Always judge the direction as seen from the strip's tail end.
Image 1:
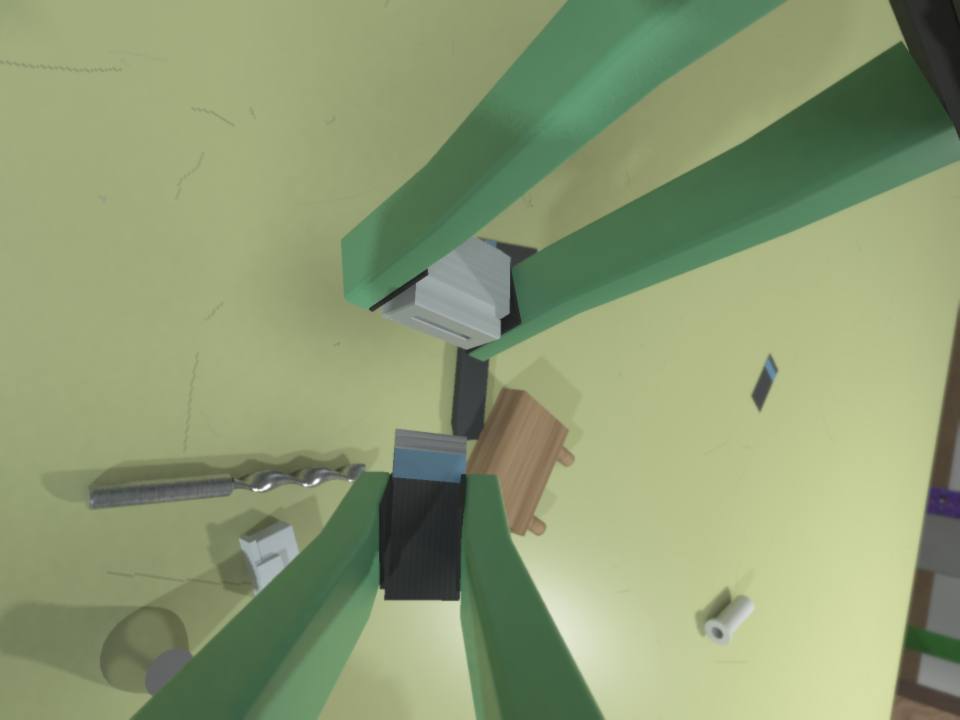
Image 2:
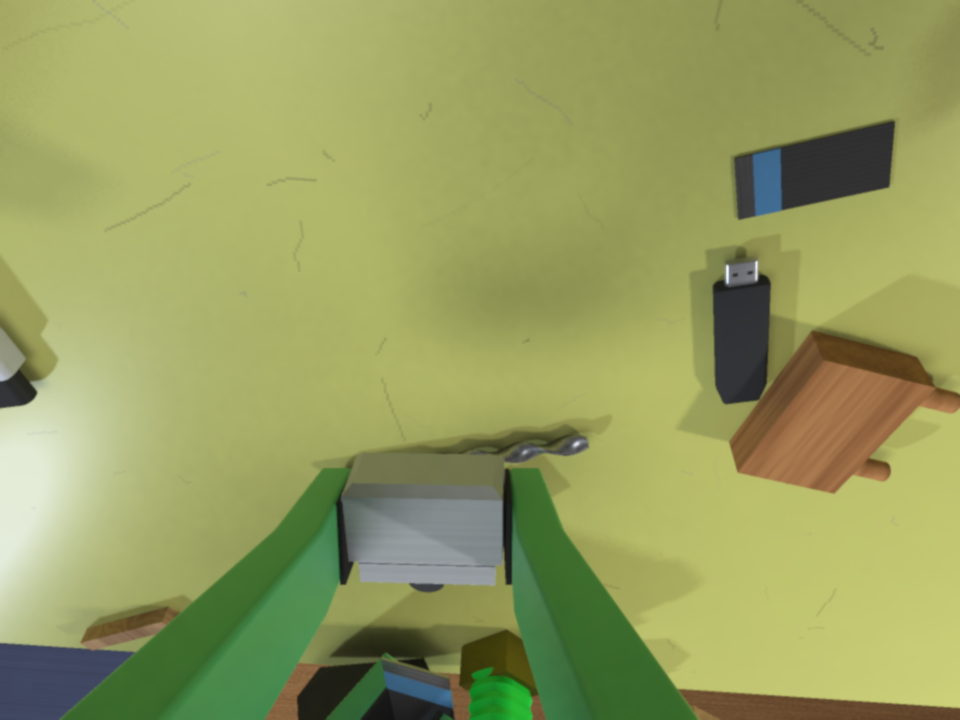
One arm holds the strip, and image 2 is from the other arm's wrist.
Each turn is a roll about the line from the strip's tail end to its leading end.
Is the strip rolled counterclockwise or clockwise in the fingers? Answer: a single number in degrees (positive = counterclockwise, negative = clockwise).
-28
